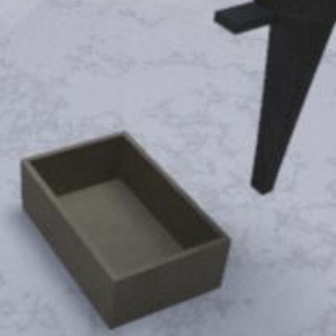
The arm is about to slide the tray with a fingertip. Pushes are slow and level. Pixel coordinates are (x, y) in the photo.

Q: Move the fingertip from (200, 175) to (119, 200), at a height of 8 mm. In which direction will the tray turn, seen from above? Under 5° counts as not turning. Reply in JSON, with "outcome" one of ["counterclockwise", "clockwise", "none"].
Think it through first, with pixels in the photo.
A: In the photo, it goes mostly left.
The center of mass is at (117, 228). Projected to the push's height, it's at (116, 236).
The push's line passes above the center of mass.
Pushing left, above the center of mass, turns it counterclockwise.
Answer: {"outcome": "counterclockwise"}
